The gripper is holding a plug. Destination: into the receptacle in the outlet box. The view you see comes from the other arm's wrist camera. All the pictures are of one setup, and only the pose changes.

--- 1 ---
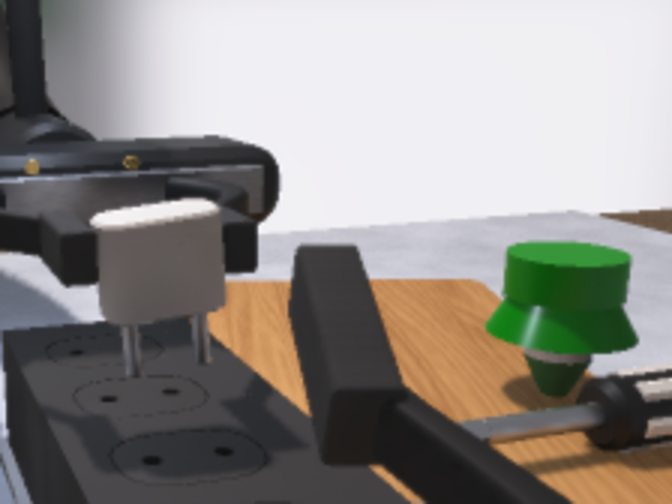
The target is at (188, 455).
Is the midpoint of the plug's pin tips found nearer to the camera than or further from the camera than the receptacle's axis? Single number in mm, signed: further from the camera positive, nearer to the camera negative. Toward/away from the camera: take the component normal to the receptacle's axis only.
18.8
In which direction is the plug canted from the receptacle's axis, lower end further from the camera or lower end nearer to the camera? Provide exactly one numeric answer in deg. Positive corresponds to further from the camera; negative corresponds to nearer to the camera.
2
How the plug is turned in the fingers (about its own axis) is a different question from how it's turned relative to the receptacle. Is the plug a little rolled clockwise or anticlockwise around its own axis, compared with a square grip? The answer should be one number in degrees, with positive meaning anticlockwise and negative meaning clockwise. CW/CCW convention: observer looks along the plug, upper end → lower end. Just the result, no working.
0
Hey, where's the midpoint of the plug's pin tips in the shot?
(169, 369)
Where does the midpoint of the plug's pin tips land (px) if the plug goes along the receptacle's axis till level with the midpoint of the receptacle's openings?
(169, 426)
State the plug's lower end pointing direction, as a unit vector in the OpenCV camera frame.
[0.10, 0.95, 0.29]

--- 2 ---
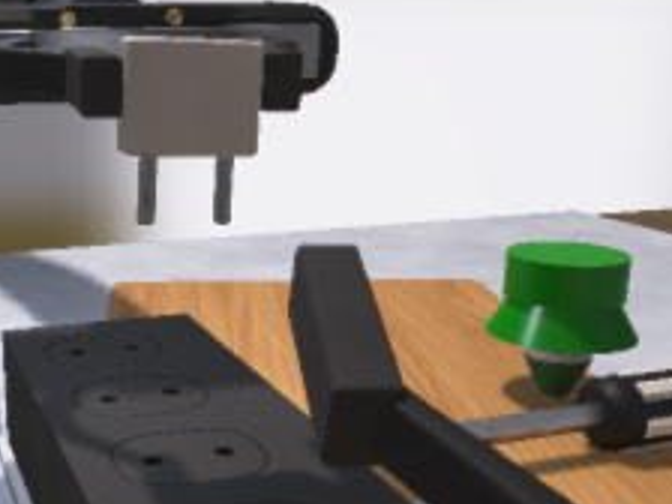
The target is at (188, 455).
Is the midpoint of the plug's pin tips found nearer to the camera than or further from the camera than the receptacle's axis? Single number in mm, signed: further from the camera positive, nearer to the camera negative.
2.7
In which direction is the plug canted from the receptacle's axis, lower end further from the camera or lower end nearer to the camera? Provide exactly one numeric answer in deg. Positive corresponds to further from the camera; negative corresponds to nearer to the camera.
-3
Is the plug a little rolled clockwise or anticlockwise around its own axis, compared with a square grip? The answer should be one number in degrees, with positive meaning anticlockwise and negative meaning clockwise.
5
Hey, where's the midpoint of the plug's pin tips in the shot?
(183, 224)
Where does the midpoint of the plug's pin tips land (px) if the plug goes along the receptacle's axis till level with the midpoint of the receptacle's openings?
(184, 451)
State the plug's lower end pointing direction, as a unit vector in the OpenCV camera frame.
[-0.03, 0.98, 0.22]

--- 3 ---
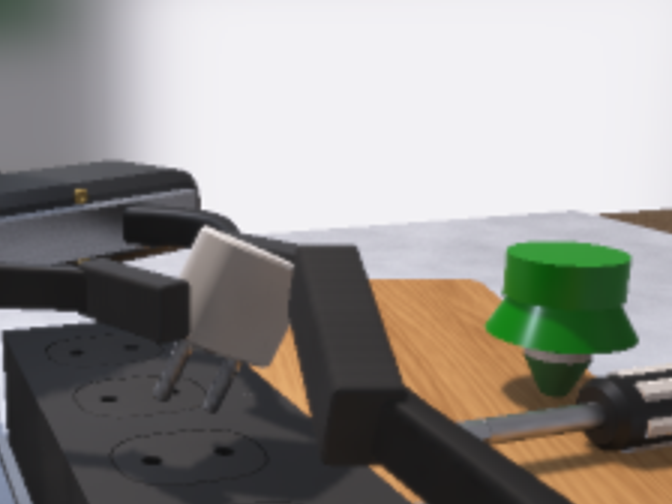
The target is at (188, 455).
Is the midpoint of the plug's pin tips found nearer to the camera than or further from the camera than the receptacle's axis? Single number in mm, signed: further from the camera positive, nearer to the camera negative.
2.4
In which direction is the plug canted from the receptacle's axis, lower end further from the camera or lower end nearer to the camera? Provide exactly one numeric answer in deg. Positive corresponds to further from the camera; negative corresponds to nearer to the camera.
-9
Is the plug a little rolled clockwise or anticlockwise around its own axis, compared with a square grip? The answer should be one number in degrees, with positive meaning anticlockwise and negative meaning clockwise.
-3
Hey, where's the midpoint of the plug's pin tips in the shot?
(185, 405)
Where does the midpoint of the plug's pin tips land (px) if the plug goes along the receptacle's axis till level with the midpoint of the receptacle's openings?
(185, 451)
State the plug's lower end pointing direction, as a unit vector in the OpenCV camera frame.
[-0.42, 0.90, 0.13]

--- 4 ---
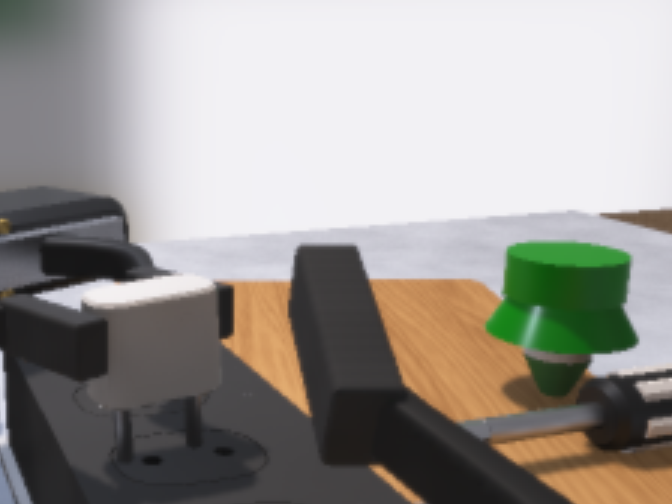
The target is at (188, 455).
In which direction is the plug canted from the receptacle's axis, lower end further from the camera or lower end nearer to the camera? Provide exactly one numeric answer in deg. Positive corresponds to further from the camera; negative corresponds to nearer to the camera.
-1
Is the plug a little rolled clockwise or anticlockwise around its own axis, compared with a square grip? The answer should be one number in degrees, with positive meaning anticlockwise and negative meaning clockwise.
-20
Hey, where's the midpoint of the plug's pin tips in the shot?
(160, 453)
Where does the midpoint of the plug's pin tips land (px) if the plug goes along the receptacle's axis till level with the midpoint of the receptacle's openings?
(160, 455)
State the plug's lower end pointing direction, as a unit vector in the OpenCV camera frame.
[0.08, 0.97, 0.24]

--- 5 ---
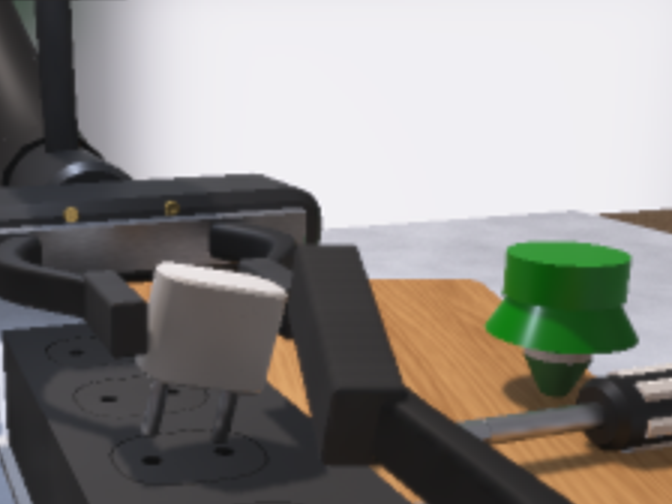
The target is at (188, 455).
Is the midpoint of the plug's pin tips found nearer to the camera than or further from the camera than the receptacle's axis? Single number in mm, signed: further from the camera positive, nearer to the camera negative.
4.7
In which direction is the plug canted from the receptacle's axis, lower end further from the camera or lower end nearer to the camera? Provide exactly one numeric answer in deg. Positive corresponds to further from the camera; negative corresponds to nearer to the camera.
-3
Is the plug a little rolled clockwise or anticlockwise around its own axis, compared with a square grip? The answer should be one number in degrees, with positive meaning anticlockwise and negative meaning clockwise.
0
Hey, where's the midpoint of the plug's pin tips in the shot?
(184, 438)
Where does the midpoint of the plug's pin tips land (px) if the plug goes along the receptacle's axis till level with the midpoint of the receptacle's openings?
(184, 447)
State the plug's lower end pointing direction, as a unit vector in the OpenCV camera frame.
[-0.21, 0.95, 0.22]

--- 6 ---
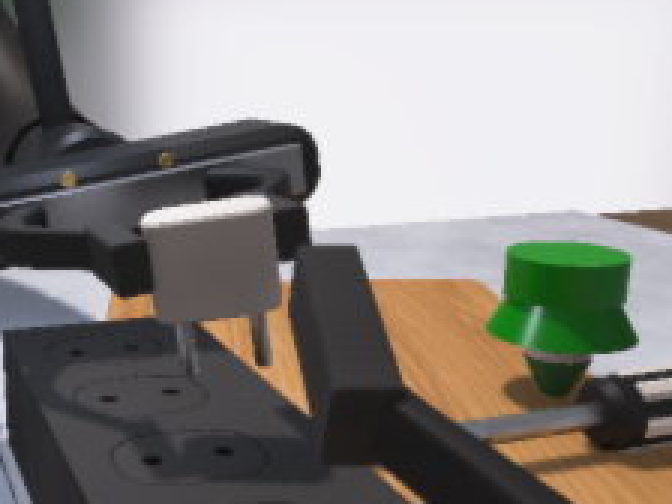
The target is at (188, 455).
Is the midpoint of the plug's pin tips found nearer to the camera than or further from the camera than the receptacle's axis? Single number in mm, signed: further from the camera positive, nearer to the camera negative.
14.3
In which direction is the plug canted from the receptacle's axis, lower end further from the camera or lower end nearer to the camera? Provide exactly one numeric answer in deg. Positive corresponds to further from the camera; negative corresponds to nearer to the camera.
1
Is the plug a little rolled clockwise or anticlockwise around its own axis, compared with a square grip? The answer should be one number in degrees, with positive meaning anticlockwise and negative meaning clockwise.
-18
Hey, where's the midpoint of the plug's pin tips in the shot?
(227, 369)
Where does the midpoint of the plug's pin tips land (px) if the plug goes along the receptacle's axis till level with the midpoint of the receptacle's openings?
(226, 433)
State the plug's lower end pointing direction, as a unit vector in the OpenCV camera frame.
[0.16, 0.95, 0.26]
